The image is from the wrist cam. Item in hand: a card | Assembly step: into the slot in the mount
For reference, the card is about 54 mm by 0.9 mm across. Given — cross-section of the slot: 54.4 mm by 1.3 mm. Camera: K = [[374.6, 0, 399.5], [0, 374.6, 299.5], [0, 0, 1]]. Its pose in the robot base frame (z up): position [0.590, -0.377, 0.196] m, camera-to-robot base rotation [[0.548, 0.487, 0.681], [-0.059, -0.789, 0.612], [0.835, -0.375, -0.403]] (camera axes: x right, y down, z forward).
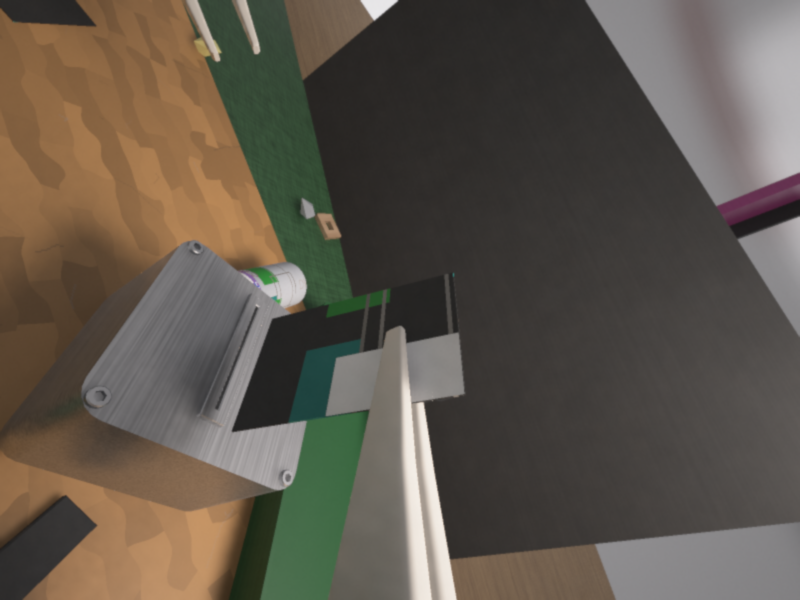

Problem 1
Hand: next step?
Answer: Swing the card's back end 10 degrees up in the image and 7 degrees toward the camera, pivoting on its tip. Move the card 9.2 mm up in the image and 5.7 mm away from the camera. Then push it straight in.
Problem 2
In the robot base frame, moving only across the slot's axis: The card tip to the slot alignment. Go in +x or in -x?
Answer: -x
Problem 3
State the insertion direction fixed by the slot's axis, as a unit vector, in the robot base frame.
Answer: [0.00, 0.00, -1.00]
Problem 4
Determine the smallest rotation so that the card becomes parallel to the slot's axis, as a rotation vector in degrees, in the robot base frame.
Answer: [-3, -12, 0]
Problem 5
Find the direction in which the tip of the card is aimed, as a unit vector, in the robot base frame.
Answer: [-0.21, 0.05, -0.98]
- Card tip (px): (254, 368)
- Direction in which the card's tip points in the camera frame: [-0.93, 0.23, 0.28]
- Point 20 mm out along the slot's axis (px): (272, 336)
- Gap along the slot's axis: 9.4 mm
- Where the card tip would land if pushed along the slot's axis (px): (239, 375)
